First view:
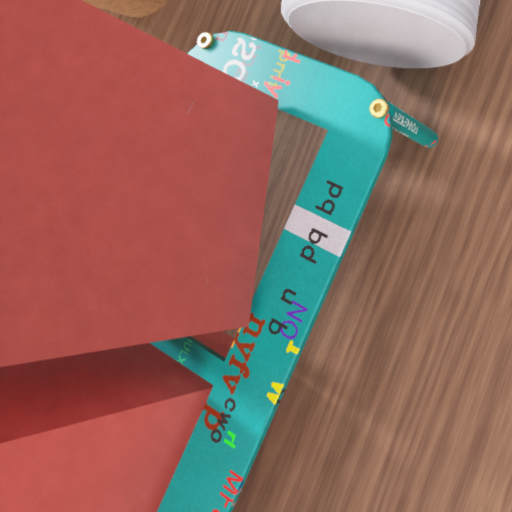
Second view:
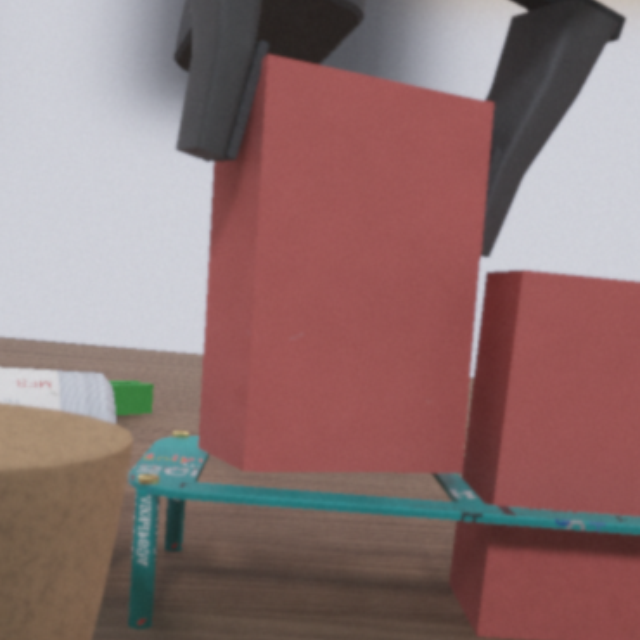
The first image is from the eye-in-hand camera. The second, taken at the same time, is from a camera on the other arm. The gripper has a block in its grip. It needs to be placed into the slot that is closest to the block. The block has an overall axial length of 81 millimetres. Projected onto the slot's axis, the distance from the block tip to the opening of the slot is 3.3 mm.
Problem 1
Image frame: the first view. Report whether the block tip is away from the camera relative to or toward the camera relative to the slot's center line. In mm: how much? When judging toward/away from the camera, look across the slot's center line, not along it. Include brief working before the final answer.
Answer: The first view: tip at (196, 205), slot at (212, 210)
The second view: tip at (326, 460), slot at (324, 472)
Let g be the gap along the axis, d the offset away from the first view's camera, and s the offset downward in the first view
s ≈ -0.4 mm
In the first view it looks 3.5 mm out along the axis: 0.66 g + 0.75 d = 3.5
In the second view it looks 2.8 mm out along the axis: 0.98 g - 0.19 d + 0.07 s = 2.8
Solving: g = 3.2 mm, d = 1.8 mm
=> 1.8 mm away
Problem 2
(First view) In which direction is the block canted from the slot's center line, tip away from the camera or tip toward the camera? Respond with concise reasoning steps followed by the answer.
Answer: Tip at (196, 205)
30 mm back along its center line: (84, 189)
If it were straight, that would be at (76, 188)
The difference has a component of 8.0 px toward the camera
At about 4.06 px/mm, that's 8.0 / 4.06 = 2.0 mm
Its back end leans asin(2.0 / 30) = 4° that way, so its tip points away from the camera
=> away
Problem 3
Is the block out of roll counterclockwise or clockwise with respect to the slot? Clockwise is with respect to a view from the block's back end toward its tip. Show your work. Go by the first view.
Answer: Across its tip, its midline runs from (178, 319) to (212, 100)
Matched to the slot, that would run from (146, 309) to (244, 106)
So it's rolled about 20° counterclockwise
=> counterclockwise
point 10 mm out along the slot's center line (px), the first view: (179, 205)
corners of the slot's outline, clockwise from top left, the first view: (201, 76), (328, 130), (224, 361), (103, 285)
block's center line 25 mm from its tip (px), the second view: (334, 352)
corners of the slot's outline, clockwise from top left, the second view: (210, 446), (430, 464), (459, 502), (194, 481)
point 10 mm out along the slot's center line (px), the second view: (328, 430)
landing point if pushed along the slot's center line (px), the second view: (325, 473)
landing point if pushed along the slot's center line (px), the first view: (206, 207)
